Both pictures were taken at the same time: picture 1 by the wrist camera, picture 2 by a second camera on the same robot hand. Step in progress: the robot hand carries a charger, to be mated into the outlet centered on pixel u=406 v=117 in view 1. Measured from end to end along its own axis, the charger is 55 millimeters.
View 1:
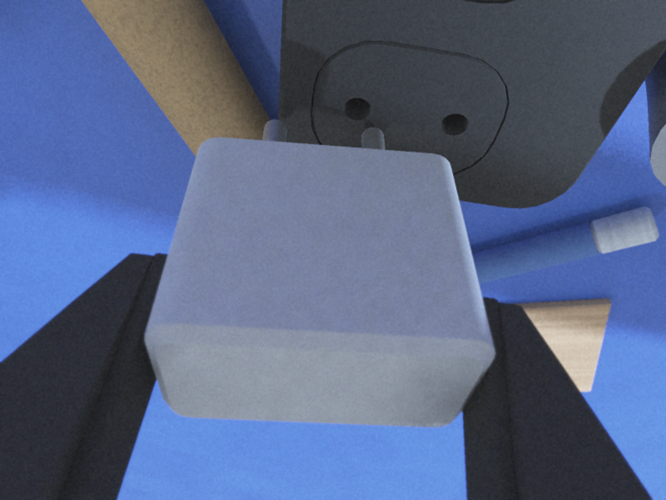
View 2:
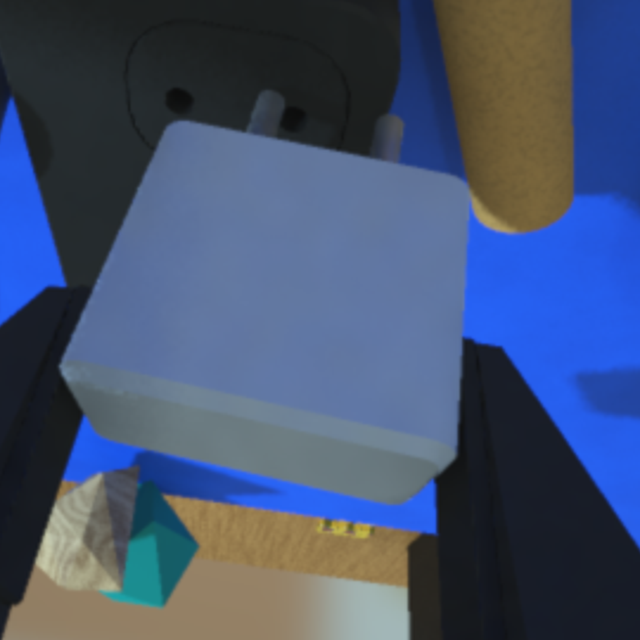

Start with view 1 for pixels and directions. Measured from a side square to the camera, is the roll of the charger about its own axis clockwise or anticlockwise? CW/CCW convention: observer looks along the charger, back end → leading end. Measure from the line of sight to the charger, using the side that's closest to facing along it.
clockwise
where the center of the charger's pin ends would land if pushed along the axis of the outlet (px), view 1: [325, 123]
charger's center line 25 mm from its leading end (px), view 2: [301, 233]
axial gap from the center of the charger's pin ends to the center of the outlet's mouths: 2 mm

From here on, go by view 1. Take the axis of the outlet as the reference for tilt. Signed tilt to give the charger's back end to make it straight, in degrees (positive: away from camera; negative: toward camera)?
+5°

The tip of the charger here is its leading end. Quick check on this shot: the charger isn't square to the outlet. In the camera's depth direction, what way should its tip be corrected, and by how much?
Toward the camera, 5°
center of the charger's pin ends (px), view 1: [324, 131]
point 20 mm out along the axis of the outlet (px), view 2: [216, 194]
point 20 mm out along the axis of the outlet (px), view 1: [403, 191]
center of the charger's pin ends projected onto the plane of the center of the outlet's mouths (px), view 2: [331, 102]
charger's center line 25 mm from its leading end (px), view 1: [322, 220]
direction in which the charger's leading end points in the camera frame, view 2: [0.20, -0.82, 0.54]

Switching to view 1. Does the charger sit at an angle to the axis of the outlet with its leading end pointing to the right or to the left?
left

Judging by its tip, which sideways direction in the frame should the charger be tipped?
Right
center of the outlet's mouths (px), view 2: [236, 110]
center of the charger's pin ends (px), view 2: [330, 111]

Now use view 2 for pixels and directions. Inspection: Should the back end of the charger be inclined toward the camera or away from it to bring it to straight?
The back end should be inclined 5° toward the camera.
